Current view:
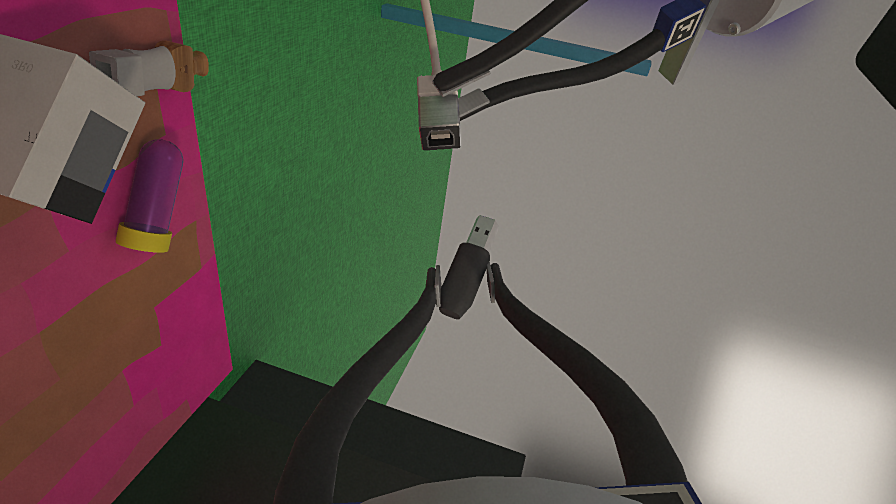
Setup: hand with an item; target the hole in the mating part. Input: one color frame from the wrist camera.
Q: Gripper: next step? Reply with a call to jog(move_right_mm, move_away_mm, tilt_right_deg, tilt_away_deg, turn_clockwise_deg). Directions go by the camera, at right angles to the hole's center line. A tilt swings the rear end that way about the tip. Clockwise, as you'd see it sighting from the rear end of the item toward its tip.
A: jog(-13.9, -15.7, 25, -1, 0)
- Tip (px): (487, 222)
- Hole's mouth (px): (440, 138)
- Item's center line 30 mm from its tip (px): (455, 298)
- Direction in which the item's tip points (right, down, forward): [0.37, -0.85, 0.37]
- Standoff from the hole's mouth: 25.3 mm
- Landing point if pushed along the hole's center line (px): (481, 161)
